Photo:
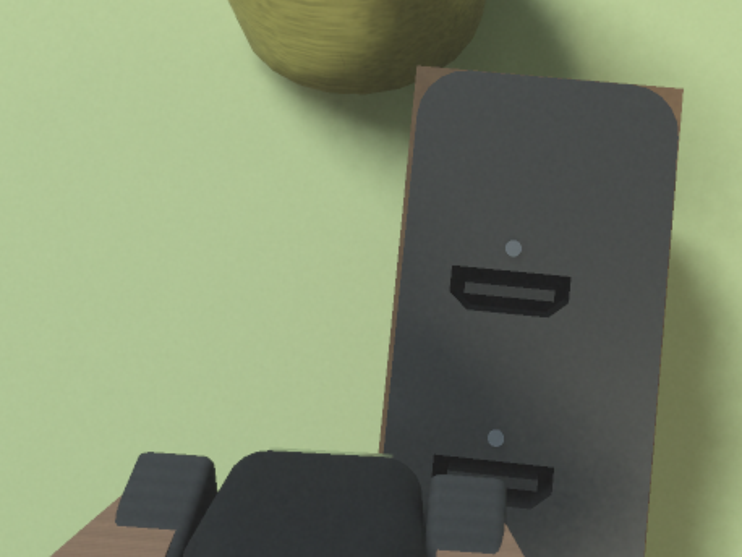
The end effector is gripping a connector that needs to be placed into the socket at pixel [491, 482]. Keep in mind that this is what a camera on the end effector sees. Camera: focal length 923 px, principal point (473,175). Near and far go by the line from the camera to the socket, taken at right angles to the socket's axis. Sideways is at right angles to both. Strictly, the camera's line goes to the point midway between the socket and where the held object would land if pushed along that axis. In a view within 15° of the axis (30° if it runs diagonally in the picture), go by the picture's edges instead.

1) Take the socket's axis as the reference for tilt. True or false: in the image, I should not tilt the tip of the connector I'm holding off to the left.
True
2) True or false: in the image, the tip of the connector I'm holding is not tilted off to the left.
False
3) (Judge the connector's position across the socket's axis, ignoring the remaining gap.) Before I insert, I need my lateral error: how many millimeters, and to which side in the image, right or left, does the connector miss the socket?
18 mm, left
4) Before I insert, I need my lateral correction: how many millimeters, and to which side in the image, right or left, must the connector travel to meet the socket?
18 mm, right
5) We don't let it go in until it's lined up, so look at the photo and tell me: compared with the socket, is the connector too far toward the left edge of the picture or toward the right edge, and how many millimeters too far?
Toward the left edge, 18 mm
